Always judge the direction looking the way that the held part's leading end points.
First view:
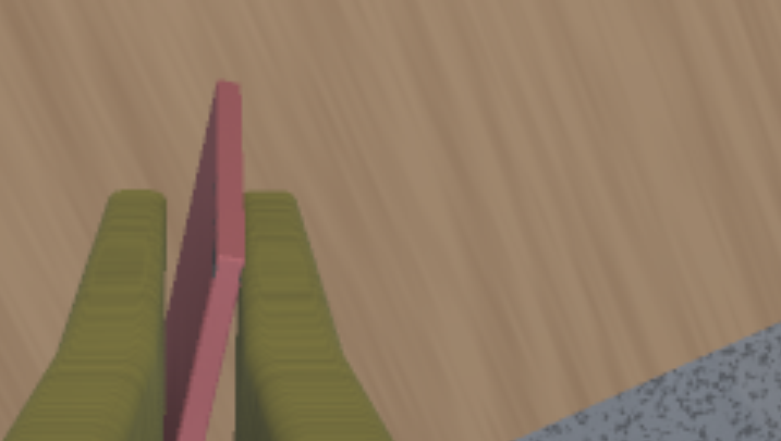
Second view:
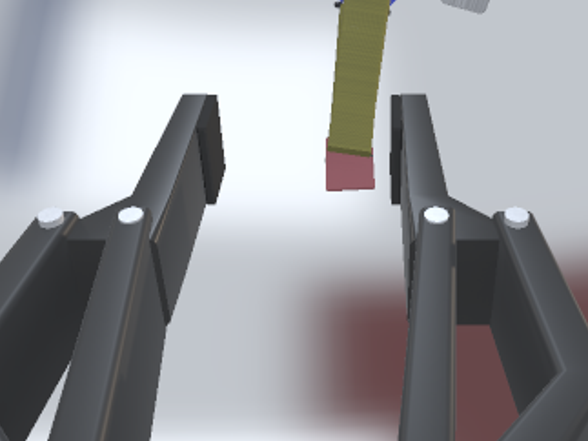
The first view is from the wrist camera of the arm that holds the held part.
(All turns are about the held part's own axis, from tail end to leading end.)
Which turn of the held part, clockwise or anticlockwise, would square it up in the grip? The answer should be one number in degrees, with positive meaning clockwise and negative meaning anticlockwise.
-10
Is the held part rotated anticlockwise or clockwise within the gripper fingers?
Clockwise
